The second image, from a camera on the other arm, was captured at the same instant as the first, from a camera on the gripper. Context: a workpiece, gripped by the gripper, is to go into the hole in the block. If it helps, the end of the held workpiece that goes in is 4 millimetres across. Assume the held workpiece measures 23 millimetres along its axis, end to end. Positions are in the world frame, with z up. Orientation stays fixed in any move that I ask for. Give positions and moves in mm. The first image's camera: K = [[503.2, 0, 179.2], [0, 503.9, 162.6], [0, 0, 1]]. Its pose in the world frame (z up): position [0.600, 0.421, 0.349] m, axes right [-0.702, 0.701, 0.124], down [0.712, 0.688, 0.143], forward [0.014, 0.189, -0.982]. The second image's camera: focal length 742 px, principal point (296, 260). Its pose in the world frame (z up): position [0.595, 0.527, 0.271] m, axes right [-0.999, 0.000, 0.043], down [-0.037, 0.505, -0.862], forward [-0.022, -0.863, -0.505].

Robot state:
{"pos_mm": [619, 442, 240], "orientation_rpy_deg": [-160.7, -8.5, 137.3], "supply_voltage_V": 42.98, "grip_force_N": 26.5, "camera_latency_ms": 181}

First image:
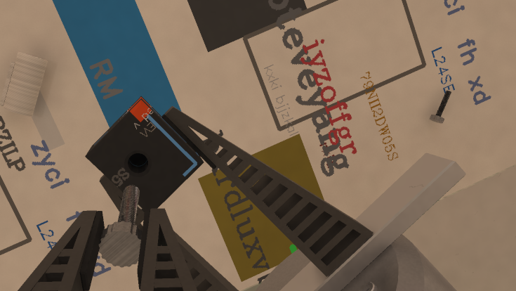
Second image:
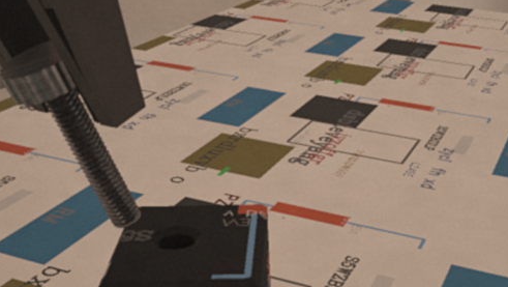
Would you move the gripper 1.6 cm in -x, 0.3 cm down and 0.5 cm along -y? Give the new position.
[603, 437, 237]

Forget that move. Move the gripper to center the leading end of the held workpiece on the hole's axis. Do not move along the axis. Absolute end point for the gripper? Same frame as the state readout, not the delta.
[614, 439, 240]
